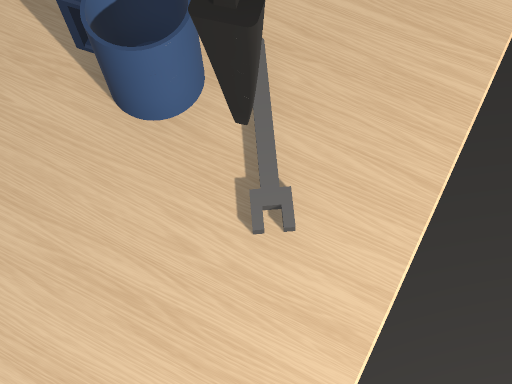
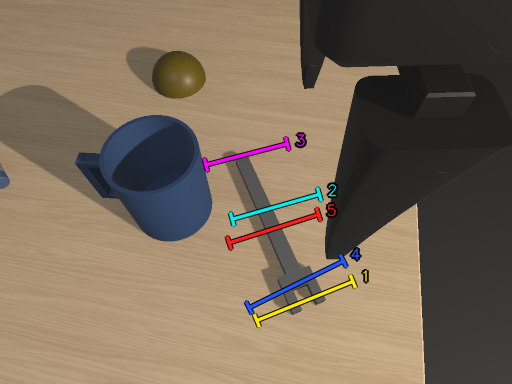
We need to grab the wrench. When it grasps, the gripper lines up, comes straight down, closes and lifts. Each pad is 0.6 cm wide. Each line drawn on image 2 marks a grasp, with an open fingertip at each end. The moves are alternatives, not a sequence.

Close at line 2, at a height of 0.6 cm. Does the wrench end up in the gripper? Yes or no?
Yes

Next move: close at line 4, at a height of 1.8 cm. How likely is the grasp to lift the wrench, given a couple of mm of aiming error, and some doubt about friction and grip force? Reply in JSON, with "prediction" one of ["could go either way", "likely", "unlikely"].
{"prediction": "unlikely"}

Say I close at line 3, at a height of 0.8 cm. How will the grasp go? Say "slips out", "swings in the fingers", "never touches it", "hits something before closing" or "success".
hits something before closing
